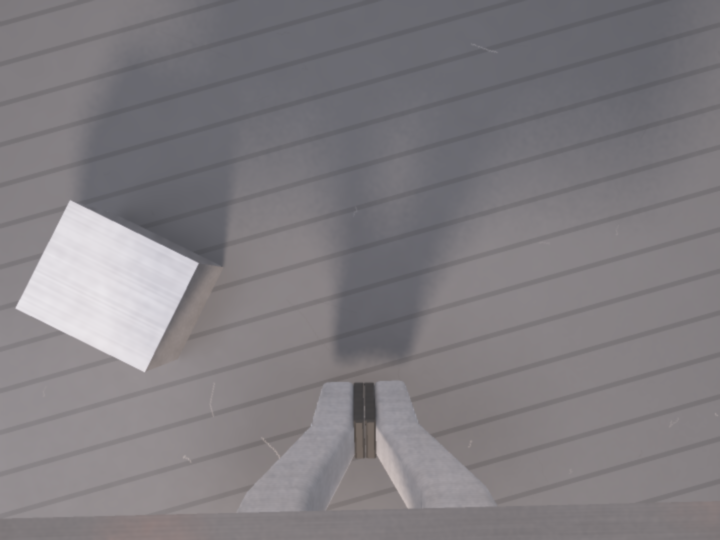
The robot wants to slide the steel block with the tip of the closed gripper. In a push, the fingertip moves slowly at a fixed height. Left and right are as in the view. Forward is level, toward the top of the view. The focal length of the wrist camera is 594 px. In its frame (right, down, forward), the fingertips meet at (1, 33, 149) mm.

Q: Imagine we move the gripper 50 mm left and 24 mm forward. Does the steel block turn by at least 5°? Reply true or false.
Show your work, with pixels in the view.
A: The push goes from (364, 399) to (167, 303).
In the view, it goes mostly left.
The center of mass is at (128, 286).
The push's line passes through the center of mass.
Pushing left, through the center of mass, slides it with almost no turn.
Answer: false
